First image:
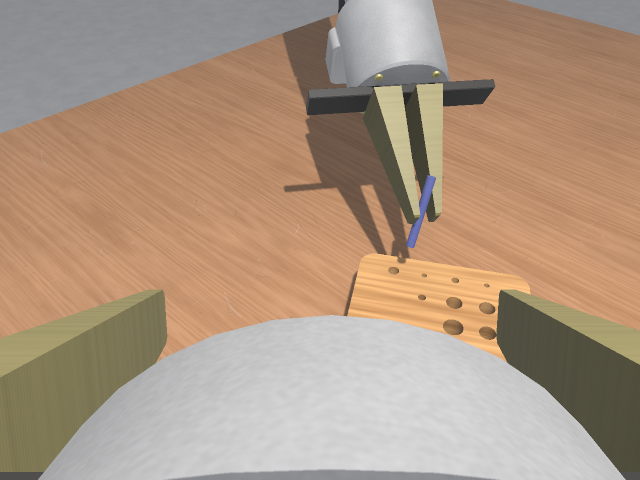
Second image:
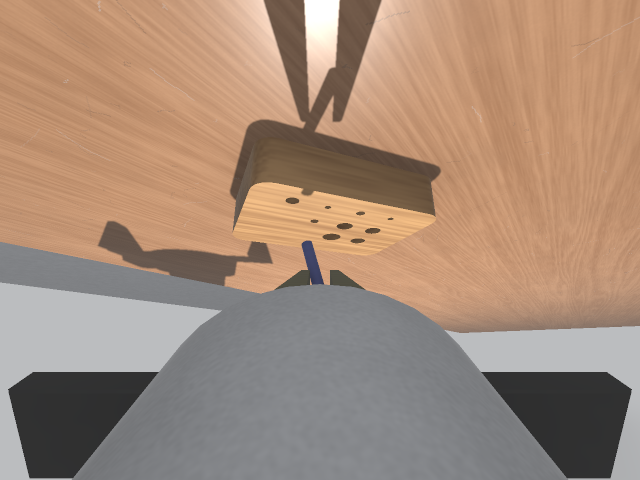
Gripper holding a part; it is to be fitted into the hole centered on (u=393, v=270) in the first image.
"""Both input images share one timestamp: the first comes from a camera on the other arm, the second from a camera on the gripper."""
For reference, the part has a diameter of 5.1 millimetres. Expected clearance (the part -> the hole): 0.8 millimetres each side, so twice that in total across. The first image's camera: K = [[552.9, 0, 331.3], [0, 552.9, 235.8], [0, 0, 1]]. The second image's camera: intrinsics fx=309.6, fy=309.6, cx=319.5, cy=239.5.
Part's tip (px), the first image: (410, 245)
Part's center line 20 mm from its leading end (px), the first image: (419, 214)
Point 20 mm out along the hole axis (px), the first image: (397, 245)
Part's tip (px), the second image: (306, 243)
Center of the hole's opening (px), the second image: (292, 200)
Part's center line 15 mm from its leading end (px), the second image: (314, 271)
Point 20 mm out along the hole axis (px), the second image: (291, 239)
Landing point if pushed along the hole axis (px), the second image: (307, 203)
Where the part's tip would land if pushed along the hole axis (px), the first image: (405, 271)
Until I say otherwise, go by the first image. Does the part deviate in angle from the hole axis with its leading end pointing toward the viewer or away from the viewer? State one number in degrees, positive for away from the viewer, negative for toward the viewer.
-19
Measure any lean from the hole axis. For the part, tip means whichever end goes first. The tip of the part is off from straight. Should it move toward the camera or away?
away
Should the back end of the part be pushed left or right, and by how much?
Left, 8°
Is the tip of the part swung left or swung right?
It's swung left.
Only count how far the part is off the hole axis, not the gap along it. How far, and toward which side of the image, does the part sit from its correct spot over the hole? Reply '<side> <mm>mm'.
right 7.4mm
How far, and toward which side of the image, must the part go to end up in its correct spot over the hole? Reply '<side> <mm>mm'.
left 7.4mm
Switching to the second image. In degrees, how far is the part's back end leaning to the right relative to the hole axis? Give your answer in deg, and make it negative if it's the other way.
13
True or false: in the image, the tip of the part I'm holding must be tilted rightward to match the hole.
True
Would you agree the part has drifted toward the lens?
No
